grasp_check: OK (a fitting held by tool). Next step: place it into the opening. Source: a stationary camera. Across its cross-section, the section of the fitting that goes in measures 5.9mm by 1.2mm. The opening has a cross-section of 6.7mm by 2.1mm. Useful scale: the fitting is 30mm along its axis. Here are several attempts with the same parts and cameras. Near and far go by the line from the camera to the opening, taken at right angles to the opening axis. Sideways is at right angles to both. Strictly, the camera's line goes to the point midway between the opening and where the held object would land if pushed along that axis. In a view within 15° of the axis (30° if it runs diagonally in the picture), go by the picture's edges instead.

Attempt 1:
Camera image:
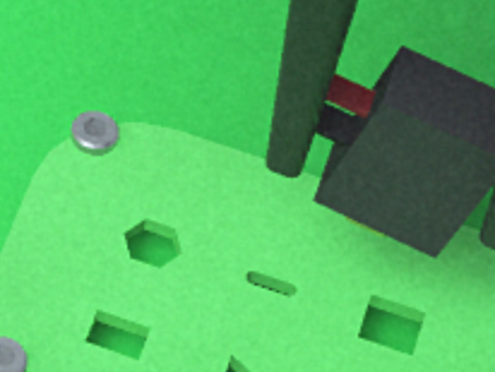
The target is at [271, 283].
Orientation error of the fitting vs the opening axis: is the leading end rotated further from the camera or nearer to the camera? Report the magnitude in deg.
2° further
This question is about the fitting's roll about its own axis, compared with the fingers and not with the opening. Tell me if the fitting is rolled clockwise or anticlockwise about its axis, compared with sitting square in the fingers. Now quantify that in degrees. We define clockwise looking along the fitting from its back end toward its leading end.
0°
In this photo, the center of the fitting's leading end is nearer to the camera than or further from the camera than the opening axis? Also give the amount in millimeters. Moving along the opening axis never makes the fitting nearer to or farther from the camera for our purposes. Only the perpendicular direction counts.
4.1 mm further

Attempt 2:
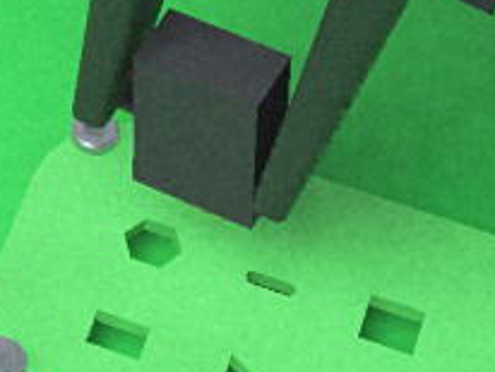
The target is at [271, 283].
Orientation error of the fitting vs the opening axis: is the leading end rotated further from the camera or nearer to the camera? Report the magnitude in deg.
1° nearer
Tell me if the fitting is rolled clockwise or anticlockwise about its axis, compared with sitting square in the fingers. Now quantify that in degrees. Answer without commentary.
2° clockwise
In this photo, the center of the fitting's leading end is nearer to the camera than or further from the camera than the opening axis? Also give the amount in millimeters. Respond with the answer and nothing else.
1.1 mm further

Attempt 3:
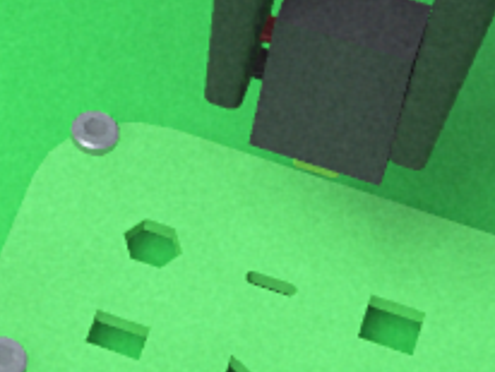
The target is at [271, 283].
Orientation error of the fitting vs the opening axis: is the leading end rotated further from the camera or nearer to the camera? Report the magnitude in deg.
2° nearer
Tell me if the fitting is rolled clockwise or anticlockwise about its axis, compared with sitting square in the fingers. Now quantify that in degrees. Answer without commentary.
0°
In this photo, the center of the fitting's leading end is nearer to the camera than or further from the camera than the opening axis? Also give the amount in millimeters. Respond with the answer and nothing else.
2.6 mm further

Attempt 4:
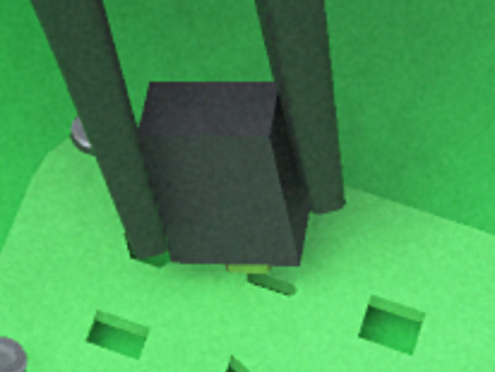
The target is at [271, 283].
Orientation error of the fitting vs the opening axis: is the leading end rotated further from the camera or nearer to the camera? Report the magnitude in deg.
3° nearer
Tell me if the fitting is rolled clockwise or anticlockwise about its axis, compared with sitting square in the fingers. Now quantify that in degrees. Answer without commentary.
21° clockwise
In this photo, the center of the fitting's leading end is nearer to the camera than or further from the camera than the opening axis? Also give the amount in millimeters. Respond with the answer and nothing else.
0.3 mm further

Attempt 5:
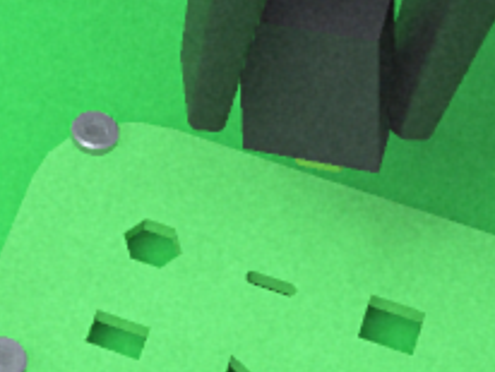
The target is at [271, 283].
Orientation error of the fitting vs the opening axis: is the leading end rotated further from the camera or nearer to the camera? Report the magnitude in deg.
1° nearer
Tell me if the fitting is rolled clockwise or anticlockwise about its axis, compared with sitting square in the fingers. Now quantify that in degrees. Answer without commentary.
20° clockwise
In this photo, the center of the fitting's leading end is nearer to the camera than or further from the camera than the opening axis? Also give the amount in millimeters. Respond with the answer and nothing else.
0.1 mm nearer

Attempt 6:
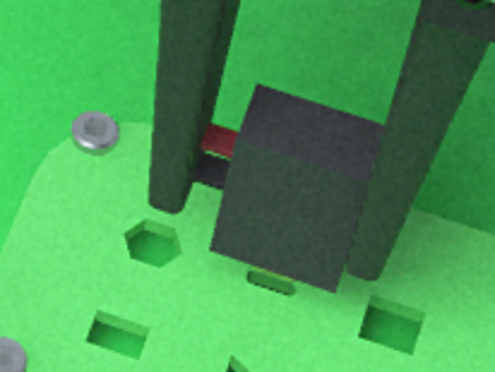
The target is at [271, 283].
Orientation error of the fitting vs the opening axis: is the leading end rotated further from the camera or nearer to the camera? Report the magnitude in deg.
0°
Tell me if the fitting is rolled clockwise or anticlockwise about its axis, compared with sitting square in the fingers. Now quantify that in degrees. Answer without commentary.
0°
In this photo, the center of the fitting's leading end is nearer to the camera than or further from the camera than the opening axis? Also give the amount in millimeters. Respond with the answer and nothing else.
0.0 mm

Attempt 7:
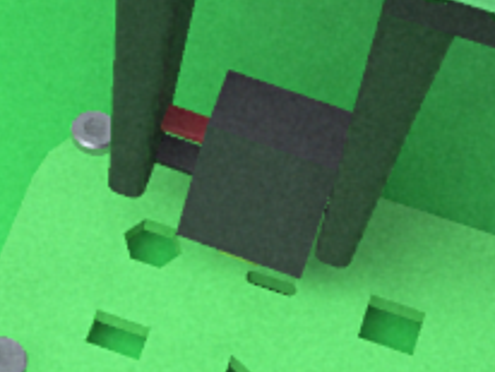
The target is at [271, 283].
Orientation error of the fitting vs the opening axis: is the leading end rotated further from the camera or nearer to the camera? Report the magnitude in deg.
0°
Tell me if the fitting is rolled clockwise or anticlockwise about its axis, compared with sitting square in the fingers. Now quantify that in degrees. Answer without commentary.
0°
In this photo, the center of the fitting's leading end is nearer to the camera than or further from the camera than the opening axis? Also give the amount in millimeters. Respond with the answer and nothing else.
1.2 mm further

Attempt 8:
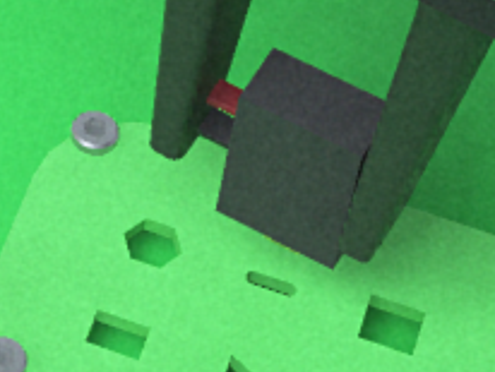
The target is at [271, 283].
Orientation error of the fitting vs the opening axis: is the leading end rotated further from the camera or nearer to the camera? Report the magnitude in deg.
0°
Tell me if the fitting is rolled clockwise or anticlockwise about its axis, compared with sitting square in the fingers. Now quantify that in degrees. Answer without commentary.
0°
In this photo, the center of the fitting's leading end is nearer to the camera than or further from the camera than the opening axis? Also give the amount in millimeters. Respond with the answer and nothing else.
3.3 mm further
